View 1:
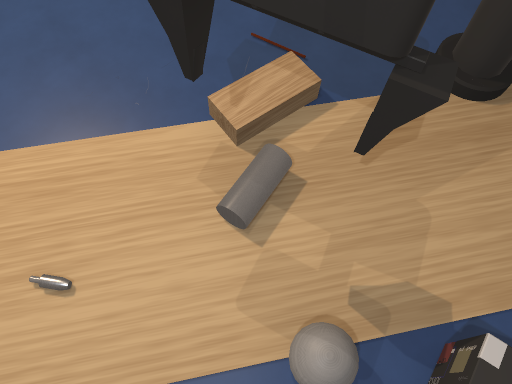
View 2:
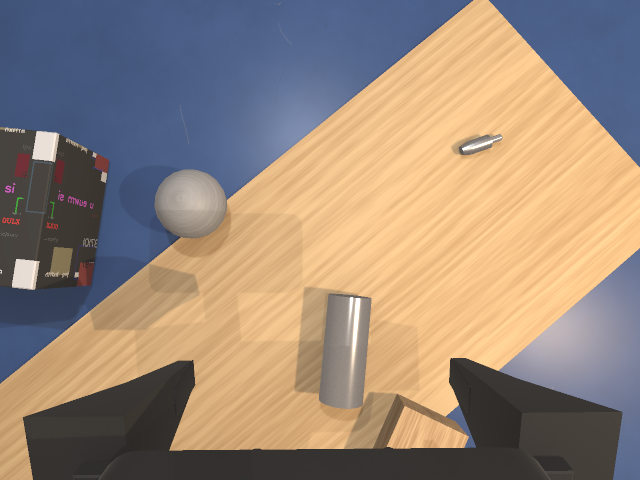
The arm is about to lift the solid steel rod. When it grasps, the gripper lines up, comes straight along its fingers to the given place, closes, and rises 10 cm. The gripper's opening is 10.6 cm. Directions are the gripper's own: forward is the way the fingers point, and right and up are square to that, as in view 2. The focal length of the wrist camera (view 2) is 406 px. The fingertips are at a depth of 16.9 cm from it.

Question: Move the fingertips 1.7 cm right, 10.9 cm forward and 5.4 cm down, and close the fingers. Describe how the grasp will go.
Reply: The fingers miss it, and close on air.

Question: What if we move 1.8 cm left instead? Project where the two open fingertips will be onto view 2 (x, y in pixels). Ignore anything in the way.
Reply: (151, 373) and (406, 370)

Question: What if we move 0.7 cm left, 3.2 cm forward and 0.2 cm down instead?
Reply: (199, 343) and (414, 341)
